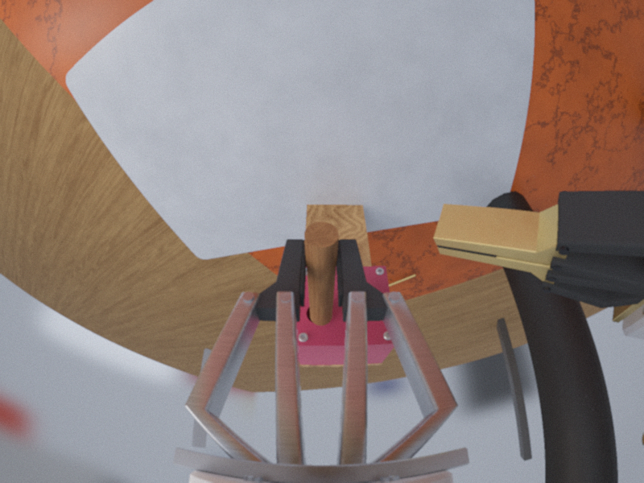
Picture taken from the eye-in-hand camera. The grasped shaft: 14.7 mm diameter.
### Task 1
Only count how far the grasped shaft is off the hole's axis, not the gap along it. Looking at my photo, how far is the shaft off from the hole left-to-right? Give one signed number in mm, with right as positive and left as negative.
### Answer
+3 mm

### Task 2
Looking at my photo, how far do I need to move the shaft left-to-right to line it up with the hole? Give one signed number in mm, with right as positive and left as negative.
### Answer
-3 mm

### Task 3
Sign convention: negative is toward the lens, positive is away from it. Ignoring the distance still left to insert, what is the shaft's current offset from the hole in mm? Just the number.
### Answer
-2
